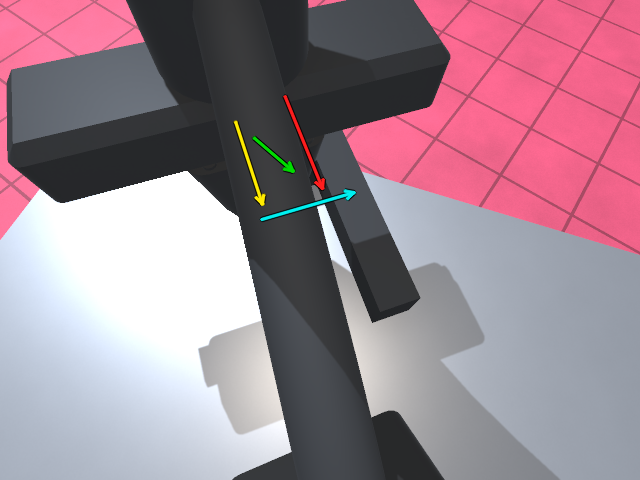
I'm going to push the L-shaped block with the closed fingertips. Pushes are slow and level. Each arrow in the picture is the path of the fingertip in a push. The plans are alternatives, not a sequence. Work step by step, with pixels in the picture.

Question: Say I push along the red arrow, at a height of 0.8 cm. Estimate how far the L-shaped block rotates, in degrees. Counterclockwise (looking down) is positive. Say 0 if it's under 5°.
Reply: Center of mass: [330, 202]
Path: [285, 96] to [322, 188]
The line of the push goes through the center of mass.
That leaves almost no lever to turn it.
Answer: 0

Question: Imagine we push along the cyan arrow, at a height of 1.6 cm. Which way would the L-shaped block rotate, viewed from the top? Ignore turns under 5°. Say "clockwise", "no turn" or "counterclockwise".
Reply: Center of mass: [330, 202]
Path: [261, 219] to [353, 192]
The line of the push goes through the center of mass.
That leaves almost no lever to turn it.
Answer: no turn

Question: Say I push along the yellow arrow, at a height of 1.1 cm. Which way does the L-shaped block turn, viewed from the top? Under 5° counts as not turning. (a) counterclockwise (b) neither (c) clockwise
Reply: Center of mass: [330, 202]
Path: [235, 122] to [262, 203]
Looking along the push, its line passes 3.7 cm right of the center of mass.
Pushing on the right turns it counterclockwise.
Answer: a
